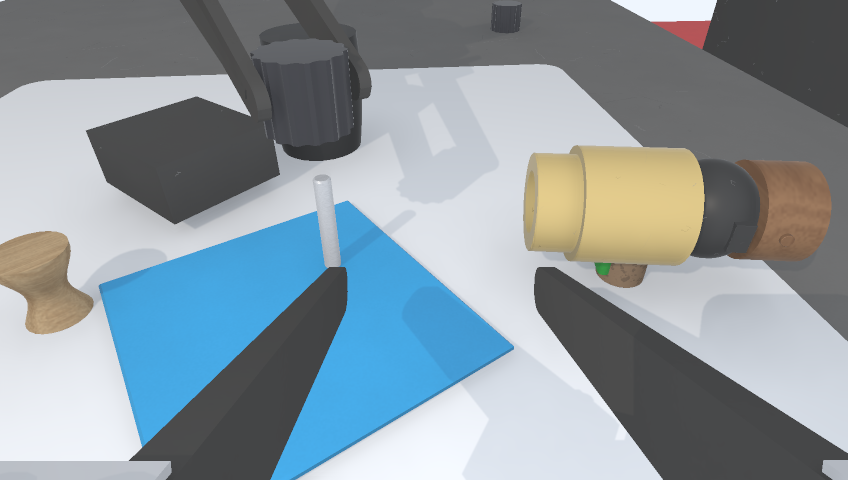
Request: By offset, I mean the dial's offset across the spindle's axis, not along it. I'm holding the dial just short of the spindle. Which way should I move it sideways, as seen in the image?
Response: Right.
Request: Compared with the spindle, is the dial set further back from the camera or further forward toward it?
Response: Further back
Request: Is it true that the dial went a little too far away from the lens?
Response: Yes
